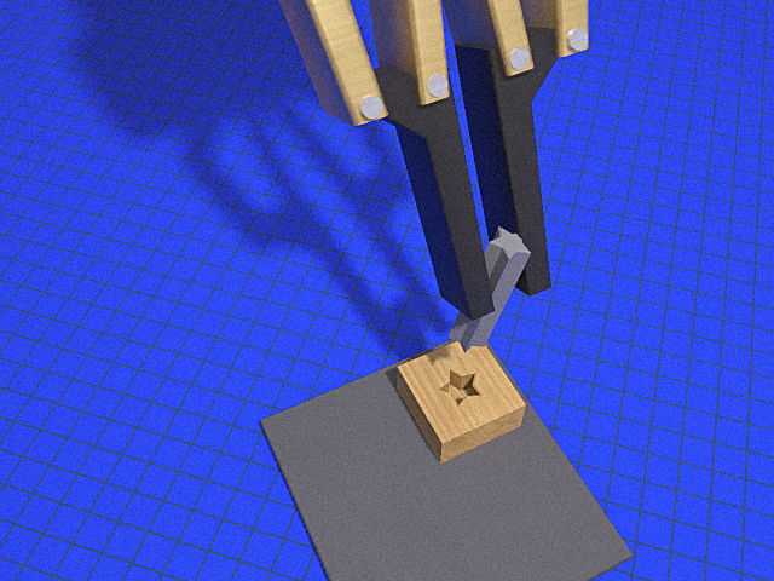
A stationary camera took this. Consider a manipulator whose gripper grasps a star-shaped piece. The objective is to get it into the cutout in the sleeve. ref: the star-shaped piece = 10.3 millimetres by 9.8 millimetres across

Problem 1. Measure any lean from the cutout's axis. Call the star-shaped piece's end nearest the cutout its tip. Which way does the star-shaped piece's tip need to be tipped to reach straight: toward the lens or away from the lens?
Away from the lens, by 4°.

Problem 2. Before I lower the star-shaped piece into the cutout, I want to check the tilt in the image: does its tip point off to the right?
No

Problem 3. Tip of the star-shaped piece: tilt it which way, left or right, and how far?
11° to the right

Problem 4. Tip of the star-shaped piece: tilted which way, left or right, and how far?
11° to the left
